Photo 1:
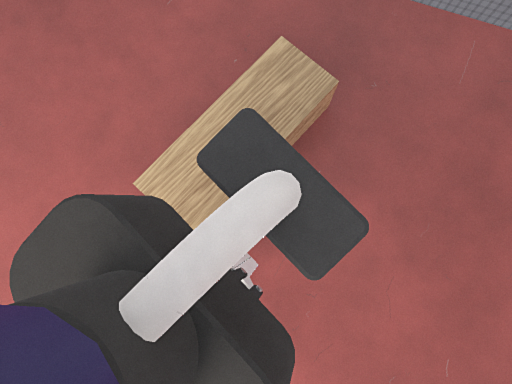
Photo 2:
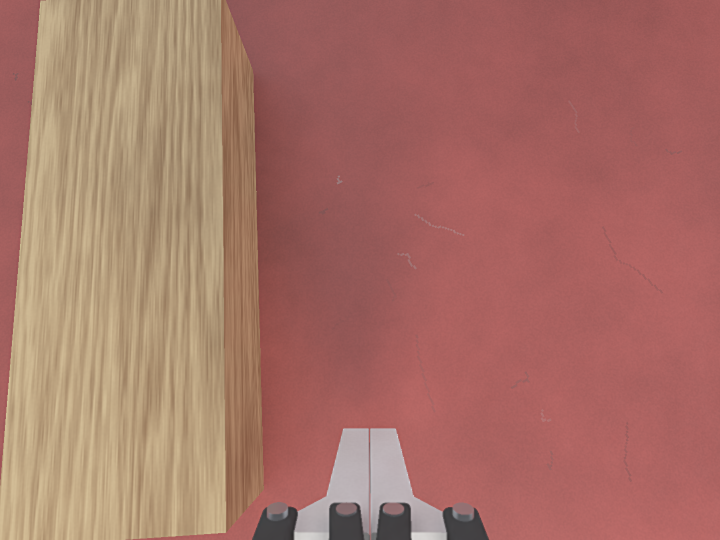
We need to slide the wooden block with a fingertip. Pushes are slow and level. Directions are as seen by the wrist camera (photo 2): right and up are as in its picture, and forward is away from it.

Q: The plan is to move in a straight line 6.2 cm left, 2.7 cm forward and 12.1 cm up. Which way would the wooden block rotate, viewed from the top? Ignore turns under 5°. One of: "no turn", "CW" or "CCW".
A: CCW

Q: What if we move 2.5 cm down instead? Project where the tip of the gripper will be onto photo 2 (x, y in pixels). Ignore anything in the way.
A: (369, 522)
